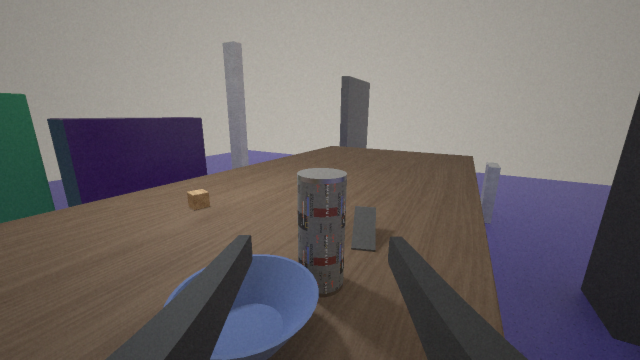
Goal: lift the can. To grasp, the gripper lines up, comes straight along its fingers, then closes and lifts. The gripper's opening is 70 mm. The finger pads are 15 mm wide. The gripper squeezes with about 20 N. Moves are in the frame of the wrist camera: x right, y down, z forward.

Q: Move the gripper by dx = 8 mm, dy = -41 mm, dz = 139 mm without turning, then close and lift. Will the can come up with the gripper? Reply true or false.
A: true

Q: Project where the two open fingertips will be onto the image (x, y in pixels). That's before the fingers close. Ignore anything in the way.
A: (294, 173) and (361, 174)

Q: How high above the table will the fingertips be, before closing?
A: 134 mm
